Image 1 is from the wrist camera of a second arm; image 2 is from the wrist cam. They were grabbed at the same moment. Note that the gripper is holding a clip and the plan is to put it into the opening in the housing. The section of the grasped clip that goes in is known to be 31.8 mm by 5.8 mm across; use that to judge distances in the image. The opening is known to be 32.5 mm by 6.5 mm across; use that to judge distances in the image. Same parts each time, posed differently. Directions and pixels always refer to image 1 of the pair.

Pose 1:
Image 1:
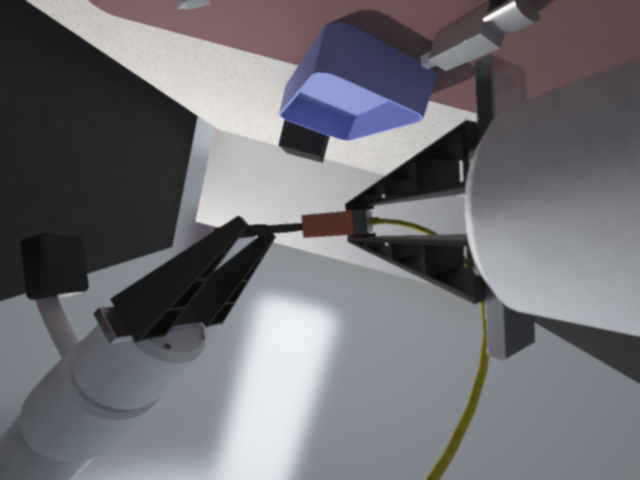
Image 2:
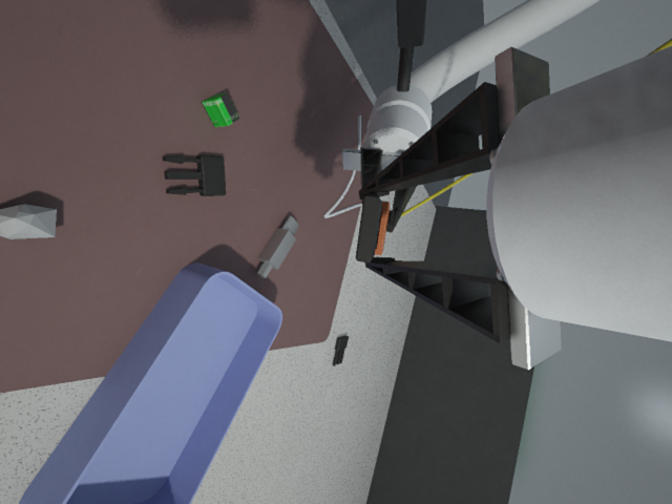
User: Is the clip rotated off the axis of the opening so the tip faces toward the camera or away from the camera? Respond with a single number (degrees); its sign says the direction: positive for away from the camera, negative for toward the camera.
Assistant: 0
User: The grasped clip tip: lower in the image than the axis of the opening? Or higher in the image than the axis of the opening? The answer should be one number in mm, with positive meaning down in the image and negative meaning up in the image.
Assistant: 0.3
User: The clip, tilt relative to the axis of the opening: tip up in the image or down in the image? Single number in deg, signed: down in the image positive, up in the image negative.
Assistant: 0
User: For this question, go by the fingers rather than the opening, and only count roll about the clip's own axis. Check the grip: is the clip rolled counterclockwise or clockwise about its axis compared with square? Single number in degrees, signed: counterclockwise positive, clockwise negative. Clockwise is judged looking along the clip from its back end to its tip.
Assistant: -13

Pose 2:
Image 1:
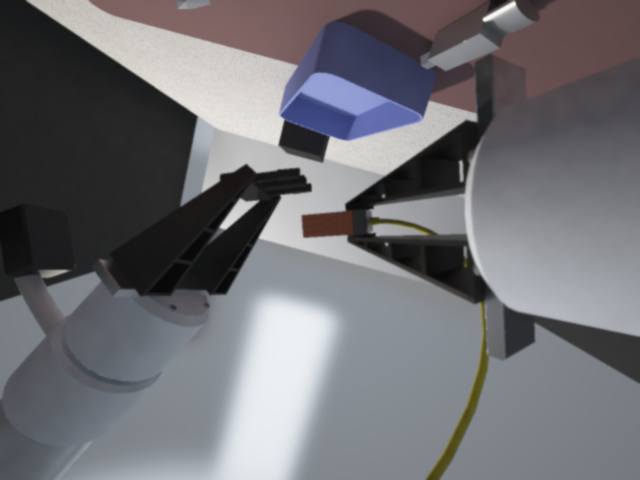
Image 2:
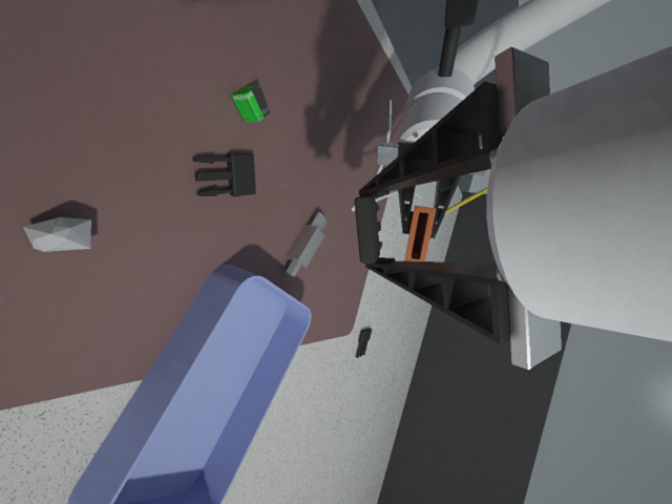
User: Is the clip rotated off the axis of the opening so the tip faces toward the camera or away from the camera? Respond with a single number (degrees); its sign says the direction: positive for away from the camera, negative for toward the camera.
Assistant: 1
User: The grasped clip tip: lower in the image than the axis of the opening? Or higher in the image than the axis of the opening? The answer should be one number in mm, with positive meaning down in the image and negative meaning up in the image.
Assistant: -29.9
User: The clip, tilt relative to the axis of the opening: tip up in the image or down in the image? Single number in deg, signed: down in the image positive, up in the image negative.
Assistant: 0
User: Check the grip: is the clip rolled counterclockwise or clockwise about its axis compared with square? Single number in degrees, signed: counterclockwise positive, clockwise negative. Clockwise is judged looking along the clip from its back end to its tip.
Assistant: 0

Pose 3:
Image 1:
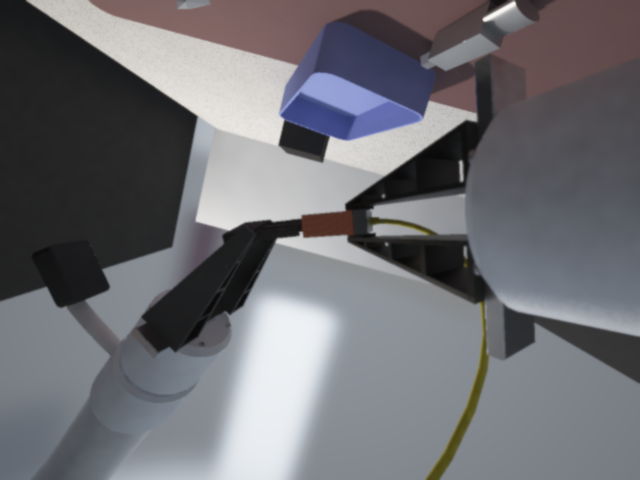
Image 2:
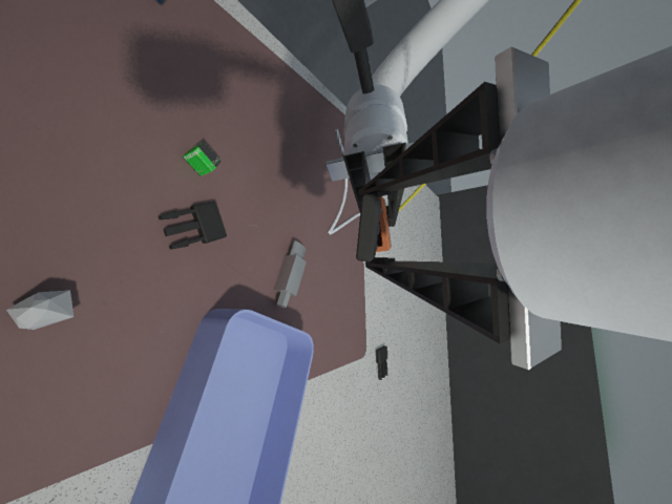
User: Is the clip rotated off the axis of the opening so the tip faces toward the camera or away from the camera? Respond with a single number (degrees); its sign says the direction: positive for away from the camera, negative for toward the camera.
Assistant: 1
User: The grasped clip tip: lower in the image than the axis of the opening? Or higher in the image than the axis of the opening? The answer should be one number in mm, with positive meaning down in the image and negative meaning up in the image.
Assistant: 0.1
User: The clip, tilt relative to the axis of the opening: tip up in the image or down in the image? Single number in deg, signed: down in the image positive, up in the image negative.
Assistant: -1
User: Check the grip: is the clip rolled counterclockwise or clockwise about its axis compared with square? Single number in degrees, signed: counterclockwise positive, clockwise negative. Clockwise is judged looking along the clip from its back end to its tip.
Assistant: -11
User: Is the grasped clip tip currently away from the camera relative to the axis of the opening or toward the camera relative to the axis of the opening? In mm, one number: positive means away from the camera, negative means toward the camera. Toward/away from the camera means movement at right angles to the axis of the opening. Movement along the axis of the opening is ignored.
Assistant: 3.1
